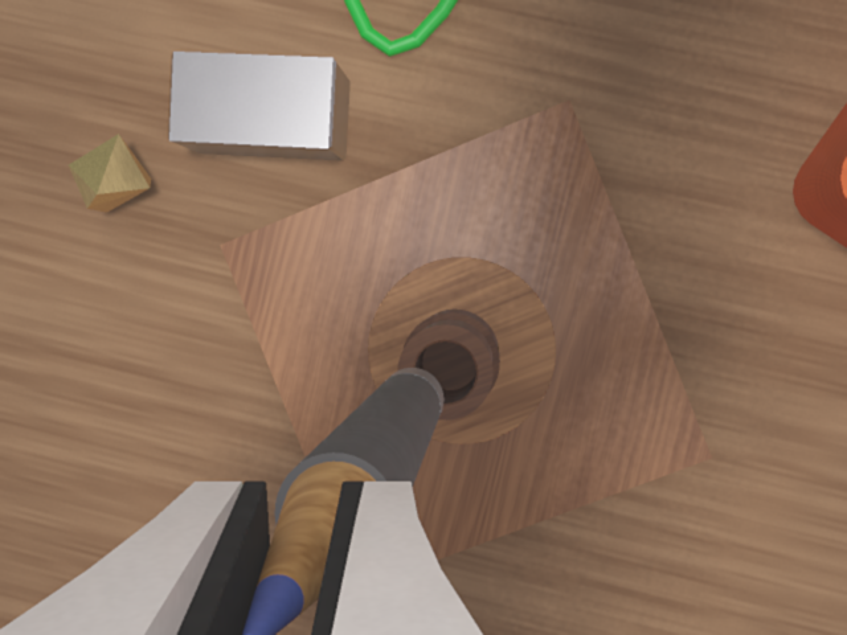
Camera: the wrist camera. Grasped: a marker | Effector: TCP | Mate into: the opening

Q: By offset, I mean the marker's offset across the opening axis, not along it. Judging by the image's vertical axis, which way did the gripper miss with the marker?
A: Down
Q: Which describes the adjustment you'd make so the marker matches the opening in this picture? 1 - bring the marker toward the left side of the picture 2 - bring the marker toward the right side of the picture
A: 2
